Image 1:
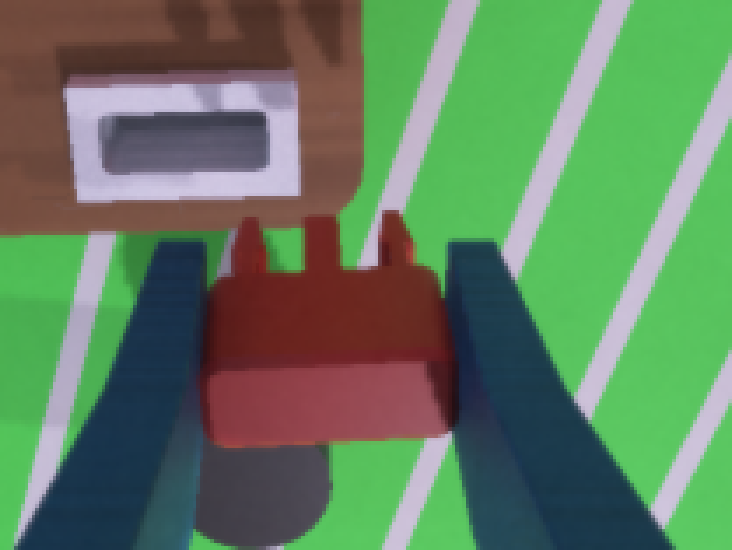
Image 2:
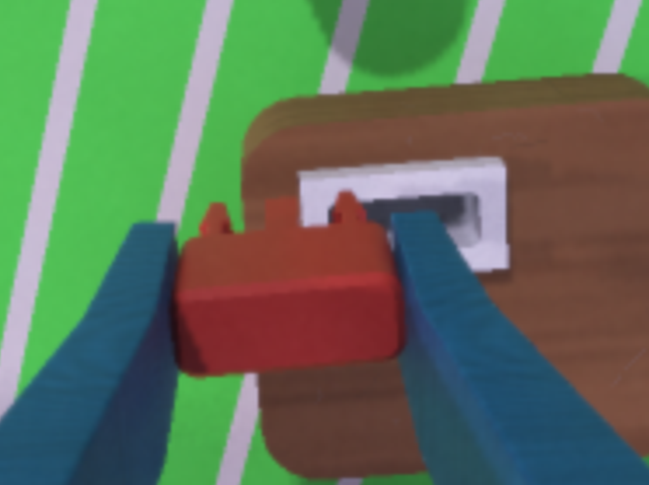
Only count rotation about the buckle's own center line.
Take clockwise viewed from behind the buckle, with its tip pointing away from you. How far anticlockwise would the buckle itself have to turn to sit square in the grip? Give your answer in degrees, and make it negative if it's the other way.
-3
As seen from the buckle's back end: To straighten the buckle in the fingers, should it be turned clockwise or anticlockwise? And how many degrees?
3 deg clockwise
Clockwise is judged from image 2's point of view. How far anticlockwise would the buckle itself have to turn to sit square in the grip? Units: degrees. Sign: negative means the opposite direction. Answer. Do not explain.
-3
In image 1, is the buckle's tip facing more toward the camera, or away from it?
Away
